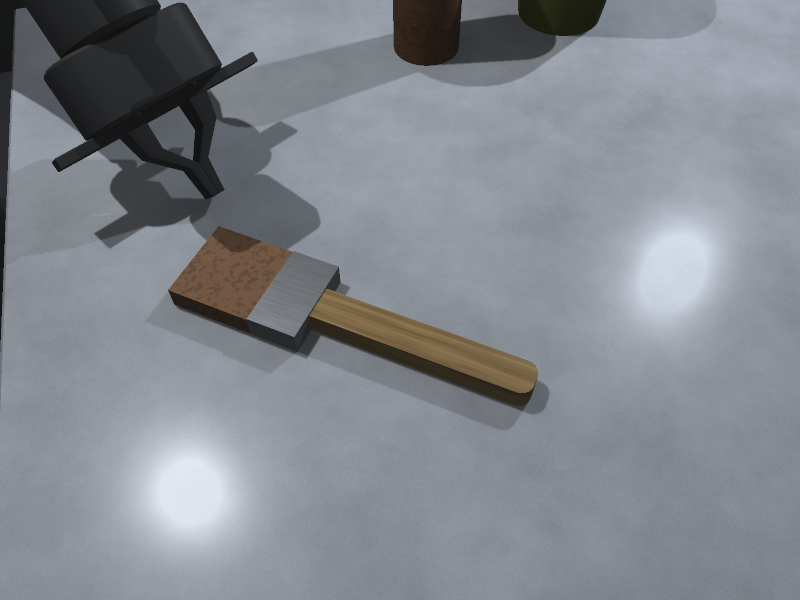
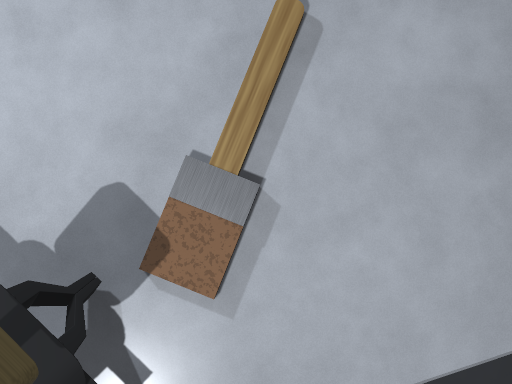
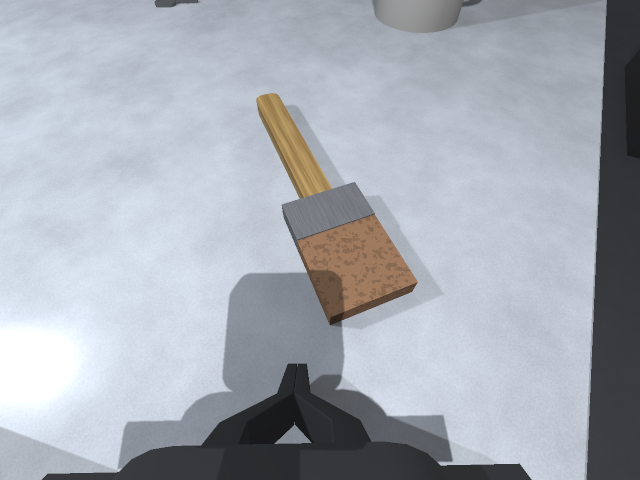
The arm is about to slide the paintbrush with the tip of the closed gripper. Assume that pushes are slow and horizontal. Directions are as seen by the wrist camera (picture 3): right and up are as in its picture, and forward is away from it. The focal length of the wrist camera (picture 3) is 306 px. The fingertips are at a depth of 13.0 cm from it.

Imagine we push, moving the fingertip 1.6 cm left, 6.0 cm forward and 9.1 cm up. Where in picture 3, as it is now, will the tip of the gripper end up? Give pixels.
[278, 187]

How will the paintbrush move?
It slides along with almost no turn.
